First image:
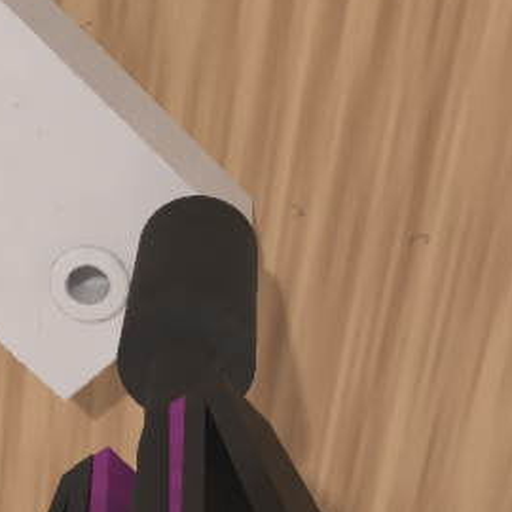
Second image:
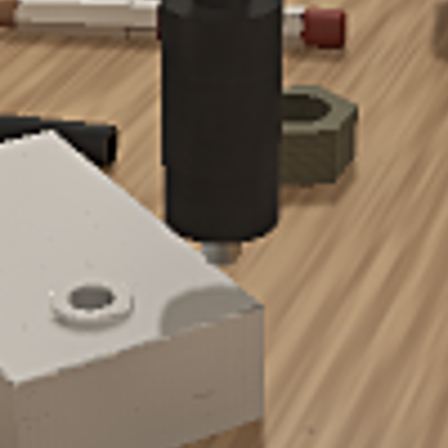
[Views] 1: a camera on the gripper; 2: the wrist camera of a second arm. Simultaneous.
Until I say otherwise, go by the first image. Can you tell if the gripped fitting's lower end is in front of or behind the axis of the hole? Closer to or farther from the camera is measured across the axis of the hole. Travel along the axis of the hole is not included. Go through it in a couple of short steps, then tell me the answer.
The first image: tip at (200, 231), hole at (87, 286)
The second image: tip at (222, 259), hole at (91, 297)
Let g be the gap along the axis, d the offset away from the first image's camera, and s the offset to the right in the first image
s ≈ 13.3 mm
In the first image it looks -10.6 mm out along the axis: 0.44 g + 0.9 d - 0.07 s = -10.6
In the second image it looks 4.0 mm out along the axis: 0.86 g - 0.44 d - 0.24 s = 4.0
Solving: g = 2.3 mm, d = -11.9 mm
Answer: In front
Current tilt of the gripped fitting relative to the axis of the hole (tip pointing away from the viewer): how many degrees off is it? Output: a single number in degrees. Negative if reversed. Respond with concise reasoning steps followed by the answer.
Tip at (200, 231)
30 mm back along its center line: (188, 335)
If it were straight, that would be at (188, 335)
The difference has a component of 0.0 px toward the viewer
At about 7.93 px/mm, that's 0.0 / 7.93 = 0.0 mm
Its rear end leans asin(0.0 / 30) = 0° that way
Answer: 0
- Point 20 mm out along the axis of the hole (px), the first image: (70, 354)
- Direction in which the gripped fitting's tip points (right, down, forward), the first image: [0.16, -0.45, 0.88]
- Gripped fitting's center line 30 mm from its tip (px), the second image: (221, 46)
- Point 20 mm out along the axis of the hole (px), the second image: (84, 157)
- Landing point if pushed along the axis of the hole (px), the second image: (222, 274)
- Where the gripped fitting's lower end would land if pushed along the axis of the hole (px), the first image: (200, 224)
